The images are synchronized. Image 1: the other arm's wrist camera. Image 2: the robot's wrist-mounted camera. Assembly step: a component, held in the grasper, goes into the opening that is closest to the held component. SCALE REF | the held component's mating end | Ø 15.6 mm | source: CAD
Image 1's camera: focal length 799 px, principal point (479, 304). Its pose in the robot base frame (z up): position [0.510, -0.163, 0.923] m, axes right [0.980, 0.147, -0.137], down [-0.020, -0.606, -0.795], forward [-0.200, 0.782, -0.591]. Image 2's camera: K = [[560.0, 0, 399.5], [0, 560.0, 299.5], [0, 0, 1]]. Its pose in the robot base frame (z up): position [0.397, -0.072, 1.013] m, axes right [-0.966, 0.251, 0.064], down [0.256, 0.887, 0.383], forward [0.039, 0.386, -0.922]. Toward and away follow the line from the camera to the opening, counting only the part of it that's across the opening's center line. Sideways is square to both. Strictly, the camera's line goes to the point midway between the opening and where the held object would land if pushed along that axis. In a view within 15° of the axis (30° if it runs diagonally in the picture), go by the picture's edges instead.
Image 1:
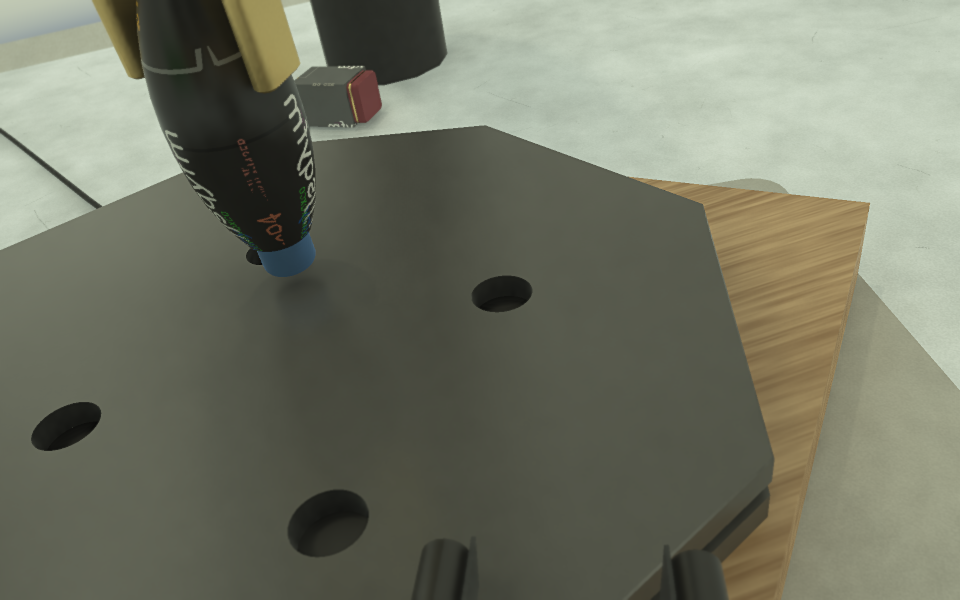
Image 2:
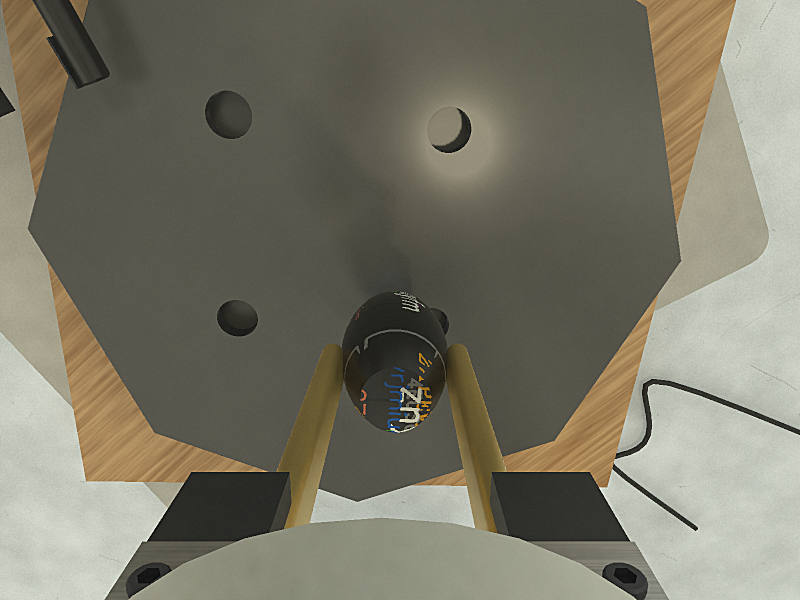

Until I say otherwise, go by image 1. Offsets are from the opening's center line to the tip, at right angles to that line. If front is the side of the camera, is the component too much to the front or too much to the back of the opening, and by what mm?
Too much to the front, 18.3 mm.
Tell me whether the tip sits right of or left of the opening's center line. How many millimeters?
right, 4.1 mm
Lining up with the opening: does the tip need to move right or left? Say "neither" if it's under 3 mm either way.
left
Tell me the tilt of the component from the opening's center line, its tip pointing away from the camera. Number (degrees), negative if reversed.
6
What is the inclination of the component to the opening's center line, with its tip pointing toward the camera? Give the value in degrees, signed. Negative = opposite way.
-6
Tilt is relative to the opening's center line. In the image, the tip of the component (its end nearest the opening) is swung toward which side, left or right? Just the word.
right
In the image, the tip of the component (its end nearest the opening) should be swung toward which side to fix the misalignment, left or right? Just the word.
left
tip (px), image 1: (290, 260)
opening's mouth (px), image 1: (272, 250)
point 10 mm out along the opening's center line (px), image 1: (262, 222)
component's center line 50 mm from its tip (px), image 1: (230, 108)
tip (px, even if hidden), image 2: (393, 309)
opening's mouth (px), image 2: (429, 325)
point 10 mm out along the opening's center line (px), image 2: (432, 336)
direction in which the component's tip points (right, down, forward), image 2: [-0.02, -0.28, 0.96]
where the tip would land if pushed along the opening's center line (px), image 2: (392, 304)
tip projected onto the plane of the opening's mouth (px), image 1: (295, 274)
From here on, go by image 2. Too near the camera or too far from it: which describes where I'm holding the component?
Too near the camera.
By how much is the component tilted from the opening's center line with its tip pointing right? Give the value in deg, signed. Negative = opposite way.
1
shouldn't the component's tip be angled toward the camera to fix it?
yes
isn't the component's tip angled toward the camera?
no
